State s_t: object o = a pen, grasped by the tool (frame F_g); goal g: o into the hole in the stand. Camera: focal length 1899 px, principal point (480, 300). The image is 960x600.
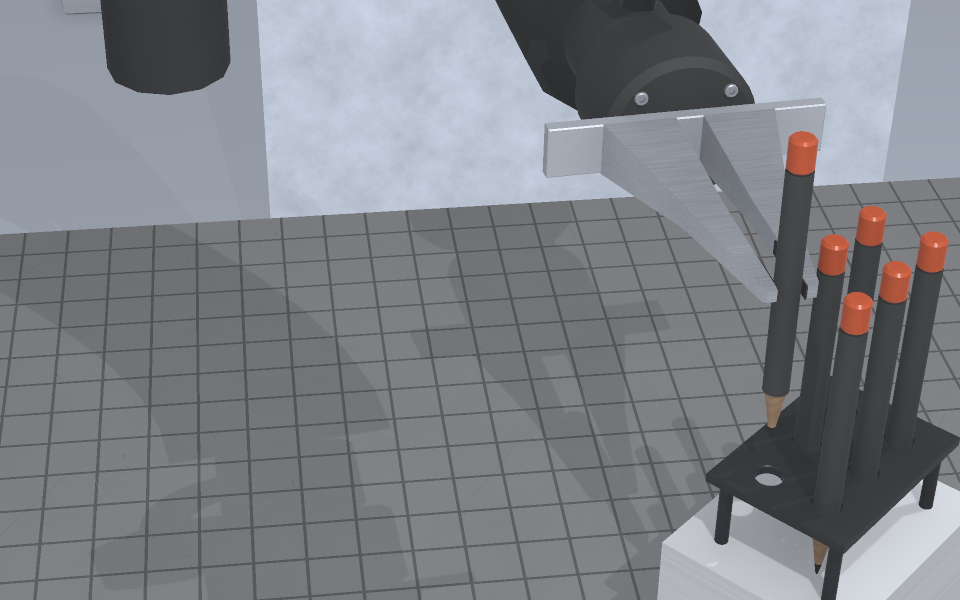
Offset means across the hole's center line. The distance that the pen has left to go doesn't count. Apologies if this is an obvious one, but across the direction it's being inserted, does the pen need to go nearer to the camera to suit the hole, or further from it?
nearer
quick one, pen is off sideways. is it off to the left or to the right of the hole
to the left
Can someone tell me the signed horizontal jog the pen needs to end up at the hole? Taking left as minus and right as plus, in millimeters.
+1 mm
